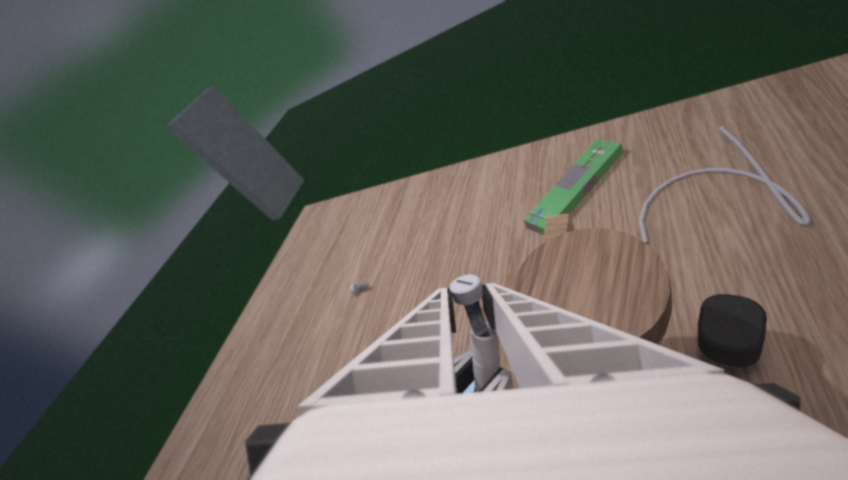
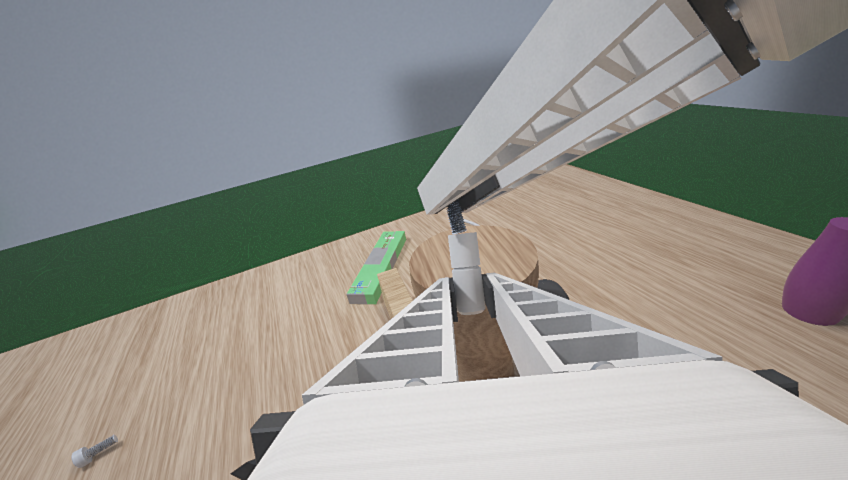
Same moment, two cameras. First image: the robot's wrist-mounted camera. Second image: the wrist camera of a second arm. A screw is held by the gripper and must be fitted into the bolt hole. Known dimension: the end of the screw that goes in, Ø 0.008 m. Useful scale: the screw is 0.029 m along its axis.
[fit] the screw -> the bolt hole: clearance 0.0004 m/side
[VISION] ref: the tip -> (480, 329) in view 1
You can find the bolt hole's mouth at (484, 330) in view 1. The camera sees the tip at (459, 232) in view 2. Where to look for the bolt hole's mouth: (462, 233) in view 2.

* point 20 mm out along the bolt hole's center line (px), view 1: (481, 297)
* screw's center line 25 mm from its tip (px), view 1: (466, 289)
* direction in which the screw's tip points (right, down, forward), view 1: [0.32, 0.87, 0.37]
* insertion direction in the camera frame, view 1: [0.12, 0.91, 0.39]
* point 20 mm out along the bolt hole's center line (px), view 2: (457, 194)
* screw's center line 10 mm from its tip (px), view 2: (454, 212)
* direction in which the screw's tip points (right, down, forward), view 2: [0.26, 0.96, 0.13]
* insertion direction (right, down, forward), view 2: [0.11, 0.99, -0.01]
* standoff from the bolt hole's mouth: 0.9 mm
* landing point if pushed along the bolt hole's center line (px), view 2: (459, 234)
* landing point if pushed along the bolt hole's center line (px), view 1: (480, 331)
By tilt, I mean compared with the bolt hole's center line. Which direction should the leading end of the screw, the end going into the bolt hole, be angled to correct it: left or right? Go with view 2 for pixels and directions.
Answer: left
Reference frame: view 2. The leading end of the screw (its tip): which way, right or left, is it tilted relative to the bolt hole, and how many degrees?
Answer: Right, 8°
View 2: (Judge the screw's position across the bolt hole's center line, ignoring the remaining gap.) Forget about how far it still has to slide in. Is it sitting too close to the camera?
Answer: Yes
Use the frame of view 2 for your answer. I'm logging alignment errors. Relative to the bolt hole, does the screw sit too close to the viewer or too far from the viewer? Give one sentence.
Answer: It sits too close to the viewer.
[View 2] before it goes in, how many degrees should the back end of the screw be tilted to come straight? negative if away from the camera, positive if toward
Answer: -9°
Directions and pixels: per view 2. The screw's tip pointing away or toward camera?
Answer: away
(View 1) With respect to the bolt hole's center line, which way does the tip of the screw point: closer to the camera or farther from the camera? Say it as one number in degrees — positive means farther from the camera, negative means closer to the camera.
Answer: 2
